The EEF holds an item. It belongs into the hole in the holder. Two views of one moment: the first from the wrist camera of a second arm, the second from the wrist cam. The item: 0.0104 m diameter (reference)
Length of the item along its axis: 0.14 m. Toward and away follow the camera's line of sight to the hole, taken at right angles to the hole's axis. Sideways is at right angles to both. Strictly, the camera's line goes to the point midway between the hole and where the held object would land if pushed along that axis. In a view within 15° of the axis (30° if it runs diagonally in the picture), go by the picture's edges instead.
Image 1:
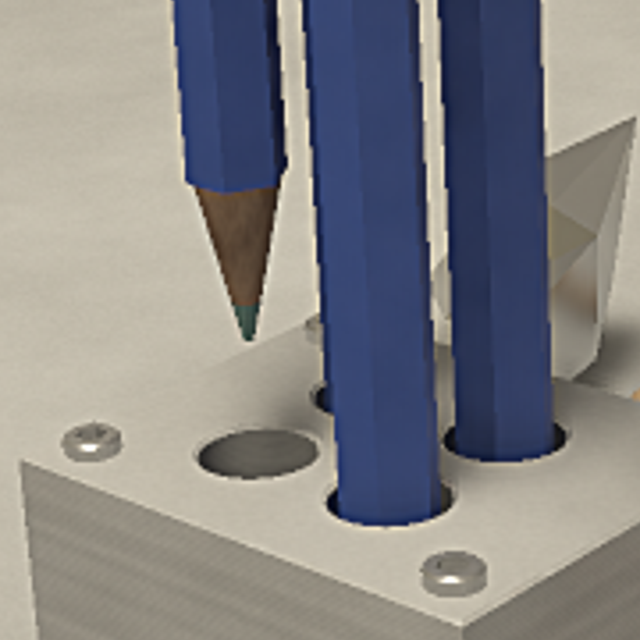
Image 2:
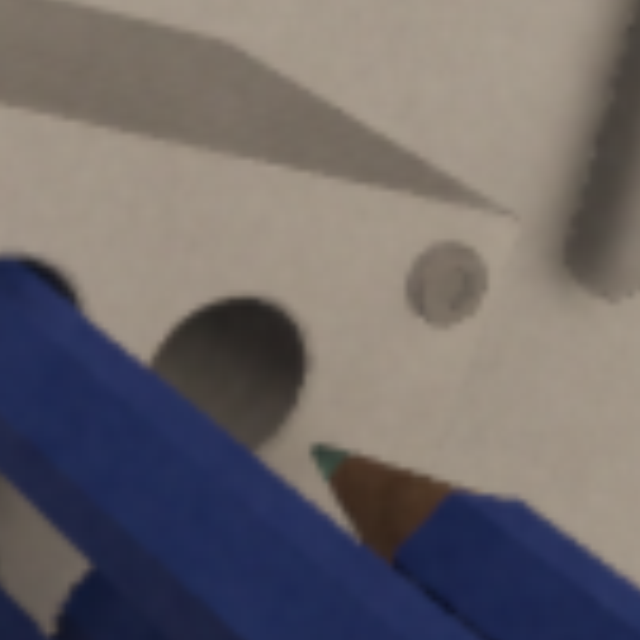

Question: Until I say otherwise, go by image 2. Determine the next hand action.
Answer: It's lined up and straight, so slide it straight in.
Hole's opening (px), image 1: (257, 450)
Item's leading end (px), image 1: (248, 340)
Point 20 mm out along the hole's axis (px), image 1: (244, 268)
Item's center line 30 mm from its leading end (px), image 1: (228, 53)
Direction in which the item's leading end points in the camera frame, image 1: [0.10, 0.92, 0.37]
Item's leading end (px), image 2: (317, 450)
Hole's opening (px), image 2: (228, 385)
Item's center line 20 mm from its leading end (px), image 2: (483, 581)
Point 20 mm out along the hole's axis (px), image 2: (377, 504)
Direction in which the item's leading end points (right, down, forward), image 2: [-0.63, -0.26, 0.73]
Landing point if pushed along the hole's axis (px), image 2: (227, 379)
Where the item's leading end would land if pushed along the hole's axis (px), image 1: (256, 452)
